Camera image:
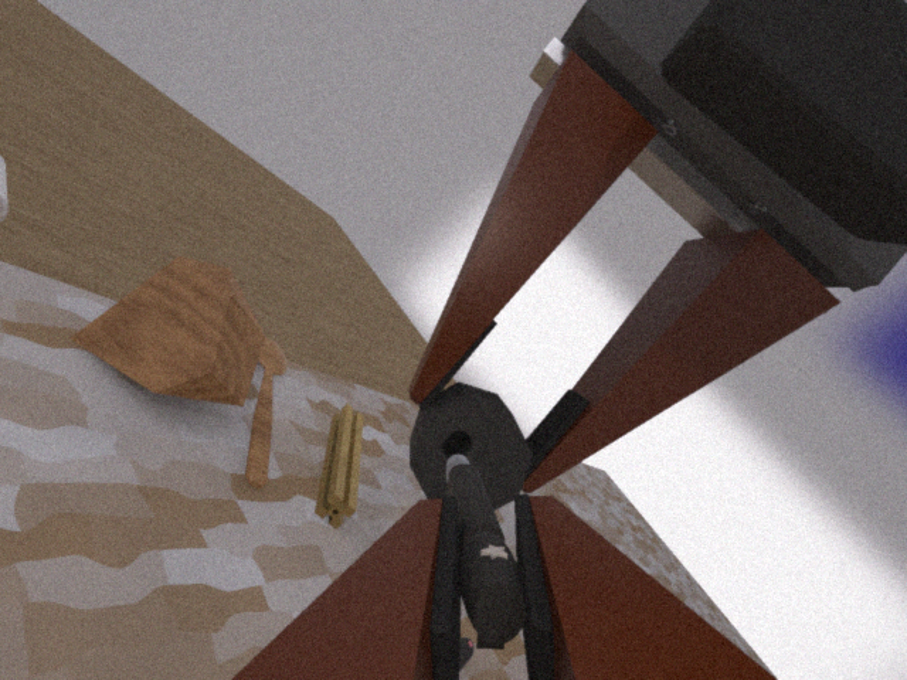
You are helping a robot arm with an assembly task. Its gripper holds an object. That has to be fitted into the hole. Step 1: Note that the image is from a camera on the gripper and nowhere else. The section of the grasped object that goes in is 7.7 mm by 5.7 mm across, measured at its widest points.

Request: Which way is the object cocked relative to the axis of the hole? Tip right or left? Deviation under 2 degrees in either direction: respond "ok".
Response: ok
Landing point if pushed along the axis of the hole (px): [452, 448]
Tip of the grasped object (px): [457, 469]
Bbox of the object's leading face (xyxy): [445, 454, 469, 484]
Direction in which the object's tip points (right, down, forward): [-0.08, -0.08, 0.99]
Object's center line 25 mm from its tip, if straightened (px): [467, 507]
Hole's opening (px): [457, 445]
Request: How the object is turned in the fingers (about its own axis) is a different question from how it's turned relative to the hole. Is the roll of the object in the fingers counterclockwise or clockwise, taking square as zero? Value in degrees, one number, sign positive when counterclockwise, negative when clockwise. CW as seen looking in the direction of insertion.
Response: -7
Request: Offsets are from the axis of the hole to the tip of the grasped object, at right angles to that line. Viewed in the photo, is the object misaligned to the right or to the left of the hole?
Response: Left
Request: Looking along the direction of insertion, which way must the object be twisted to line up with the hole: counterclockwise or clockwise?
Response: clockwise
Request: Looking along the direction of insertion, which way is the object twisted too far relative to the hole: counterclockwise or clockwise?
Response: counterclockwise
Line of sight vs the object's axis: 18 degrees
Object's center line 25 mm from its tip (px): [468, 506]
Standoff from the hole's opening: 1.81 cm
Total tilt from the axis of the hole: 1 degree
